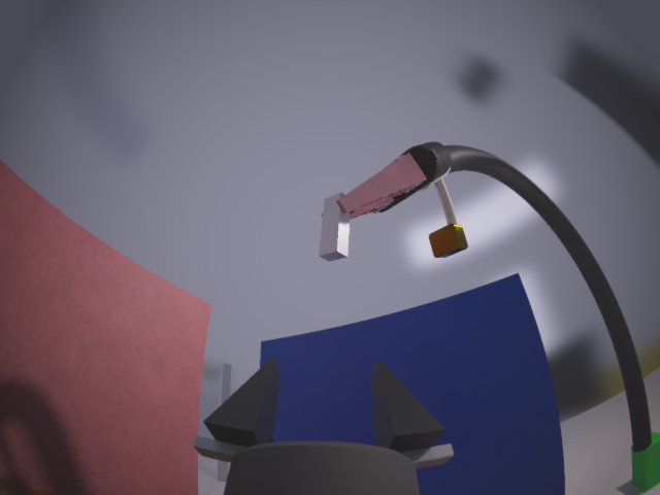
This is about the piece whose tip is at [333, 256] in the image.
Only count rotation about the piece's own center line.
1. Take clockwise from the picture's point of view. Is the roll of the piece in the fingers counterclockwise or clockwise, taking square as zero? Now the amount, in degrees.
19 degrees clockwise
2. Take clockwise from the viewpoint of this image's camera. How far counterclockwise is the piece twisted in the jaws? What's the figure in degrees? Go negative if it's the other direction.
-19
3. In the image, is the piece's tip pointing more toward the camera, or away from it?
toward
